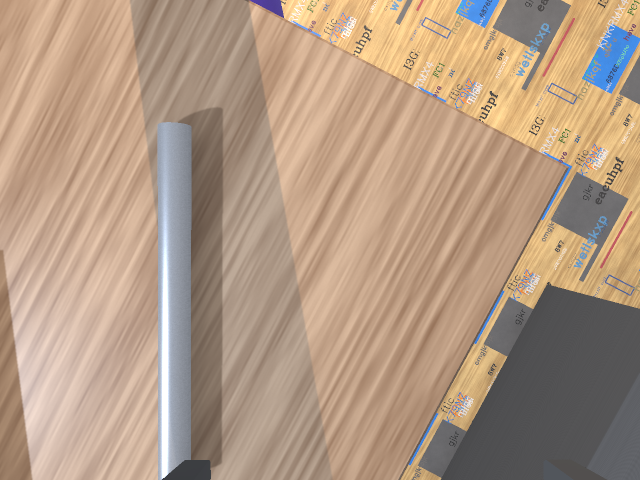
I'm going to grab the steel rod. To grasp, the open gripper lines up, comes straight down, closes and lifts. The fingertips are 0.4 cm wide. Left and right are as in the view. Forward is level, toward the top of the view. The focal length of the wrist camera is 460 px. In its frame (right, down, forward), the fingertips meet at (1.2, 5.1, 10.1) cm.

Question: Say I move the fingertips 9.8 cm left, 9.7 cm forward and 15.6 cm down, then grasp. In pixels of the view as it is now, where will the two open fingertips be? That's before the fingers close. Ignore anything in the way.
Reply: (105, 149) and (235, 147)

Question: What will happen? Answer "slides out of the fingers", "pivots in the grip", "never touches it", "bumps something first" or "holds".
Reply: pivots in the grip
